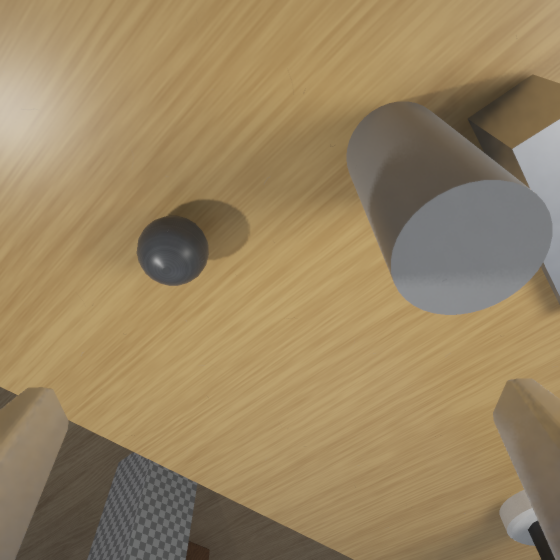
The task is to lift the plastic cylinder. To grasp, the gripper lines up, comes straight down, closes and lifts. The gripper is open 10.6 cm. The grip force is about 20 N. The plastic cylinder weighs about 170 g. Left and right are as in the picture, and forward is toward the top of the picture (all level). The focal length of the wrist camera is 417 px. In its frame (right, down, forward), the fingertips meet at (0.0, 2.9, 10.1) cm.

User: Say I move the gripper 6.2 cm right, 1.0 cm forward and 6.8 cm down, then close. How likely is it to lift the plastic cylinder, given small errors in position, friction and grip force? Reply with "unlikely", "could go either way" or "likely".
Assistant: likely

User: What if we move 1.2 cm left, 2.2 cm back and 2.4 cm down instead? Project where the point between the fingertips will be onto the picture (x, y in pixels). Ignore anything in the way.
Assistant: (240, 385)

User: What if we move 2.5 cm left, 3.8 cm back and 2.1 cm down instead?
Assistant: (205, 425)
